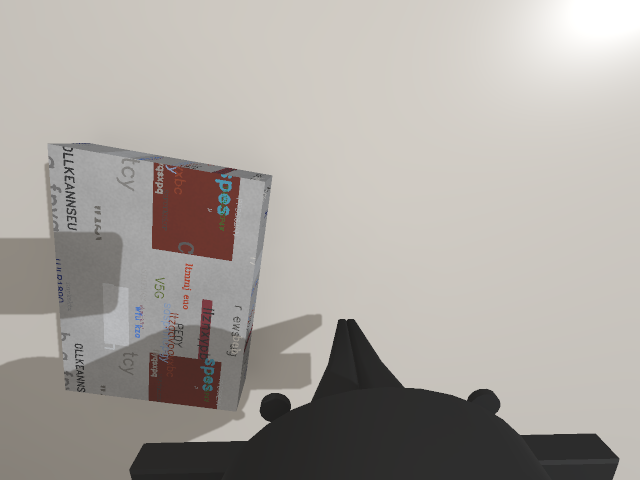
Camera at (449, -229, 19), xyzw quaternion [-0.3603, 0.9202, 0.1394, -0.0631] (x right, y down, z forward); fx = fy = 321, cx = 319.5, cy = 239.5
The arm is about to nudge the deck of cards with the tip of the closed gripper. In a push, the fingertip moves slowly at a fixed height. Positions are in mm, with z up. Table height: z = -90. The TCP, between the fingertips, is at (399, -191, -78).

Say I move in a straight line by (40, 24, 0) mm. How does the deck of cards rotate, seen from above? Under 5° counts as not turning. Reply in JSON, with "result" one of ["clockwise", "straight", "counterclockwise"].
{"result": "straight"}
